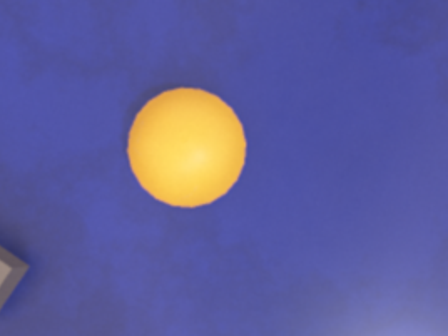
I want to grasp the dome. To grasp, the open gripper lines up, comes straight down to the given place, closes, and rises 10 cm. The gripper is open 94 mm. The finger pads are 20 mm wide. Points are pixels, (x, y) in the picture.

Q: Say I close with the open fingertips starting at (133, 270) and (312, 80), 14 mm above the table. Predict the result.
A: It slips out of the fingers as they lift.
